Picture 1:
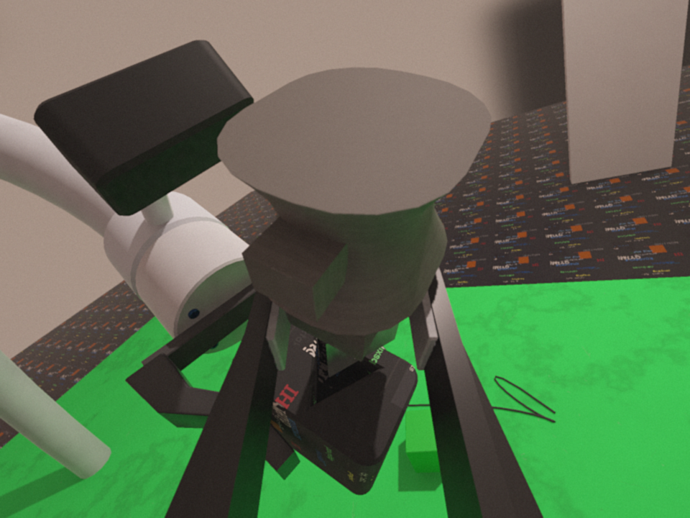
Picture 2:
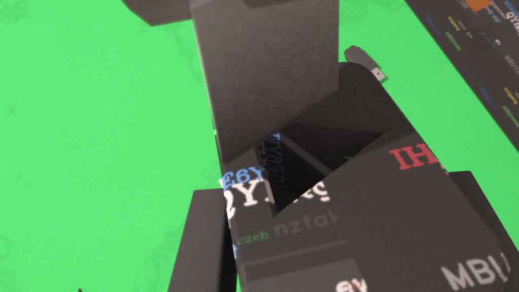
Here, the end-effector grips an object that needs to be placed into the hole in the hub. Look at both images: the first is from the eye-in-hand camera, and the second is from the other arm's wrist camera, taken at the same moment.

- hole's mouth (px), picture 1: [335, 366]
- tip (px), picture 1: [351, 341]
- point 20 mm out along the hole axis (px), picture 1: [334, 339]
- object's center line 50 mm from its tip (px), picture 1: [355, 243]
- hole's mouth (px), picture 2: [303, 146]
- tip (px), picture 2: [255, 111]
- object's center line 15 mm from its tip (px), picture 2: [245, 31]
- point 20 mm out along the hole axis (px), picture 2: [295, 49]
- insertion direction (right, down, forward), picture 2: [0.12, 0.76, 0.64]
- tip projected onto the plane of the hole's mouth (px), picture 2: [261, 148]
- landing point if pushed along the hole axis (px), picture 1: [351, 352]
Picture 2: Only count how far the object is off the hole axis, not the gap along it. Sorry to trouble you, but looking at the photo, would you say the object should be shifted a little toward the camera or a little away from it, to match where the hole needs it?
toward
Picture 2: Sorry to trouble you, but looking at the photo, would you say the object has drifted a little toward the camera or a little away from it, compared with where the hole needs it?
away
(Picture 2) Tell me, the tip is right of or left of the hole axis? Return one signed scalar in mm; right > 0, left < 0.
-8
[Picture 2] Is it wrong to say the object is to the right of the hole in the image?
Yes
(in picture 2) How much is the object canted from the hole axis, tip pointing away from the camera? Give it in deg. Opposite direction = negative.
-1.5
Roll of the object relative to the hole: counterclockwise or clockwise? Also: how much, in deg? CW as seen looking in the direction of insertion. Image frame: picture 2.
counterclockwise, 1.9°
